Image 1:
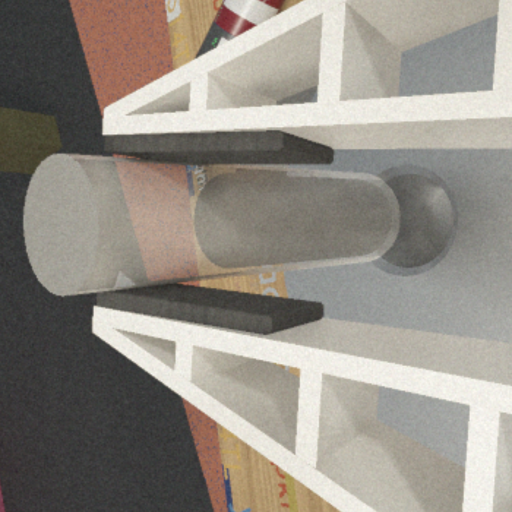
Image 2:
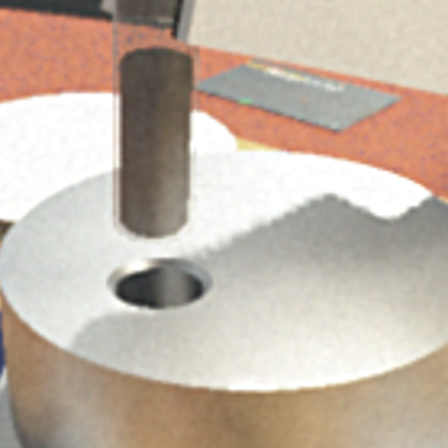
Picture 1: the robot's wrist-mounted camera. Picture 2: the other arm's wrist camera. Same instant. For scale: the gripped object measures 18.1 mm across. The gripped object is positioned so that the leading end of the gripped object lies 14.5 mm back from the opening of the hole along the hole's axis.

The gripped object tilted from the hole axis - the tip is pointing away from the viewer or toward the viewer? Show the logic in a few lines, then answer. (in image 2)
If it were straight, the gripped object would be seen about 63° from end-on
It's seen about 61° from end-on
Its rear end leans 63 - 61 = 2° toward the viewer, so its tip points away from the viewer
=> Away
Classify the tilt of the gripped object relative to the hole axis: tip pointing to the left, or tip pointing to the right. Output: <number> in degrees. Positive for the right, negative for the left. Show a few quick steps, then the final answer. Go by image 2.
Tip at x=154, y=226
30 mm back along its center line: x=155, y=101
If it were straight, that would be at x=151, y=99
The difference has a component of 3.9 px to the right
At about 4.73 px/mm, that's 3.9 / 4.73 = 0.8 mm
Its rear end leans asin(0.8 / 30) = 2° that way, so its tip points to the left
=> -2
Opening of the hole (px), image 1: x=402, y=220
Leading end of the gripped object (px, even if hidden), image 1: x=361, y=217
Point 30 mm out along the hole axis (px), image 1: x=321, y=215
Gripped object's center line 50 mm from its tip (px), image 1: x=177, y=222
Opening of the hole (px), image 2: x=159, y=282
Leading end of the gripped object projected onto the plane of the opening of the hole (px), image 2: x=155, y=283
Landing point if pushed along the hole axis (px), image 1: x=398, y=220
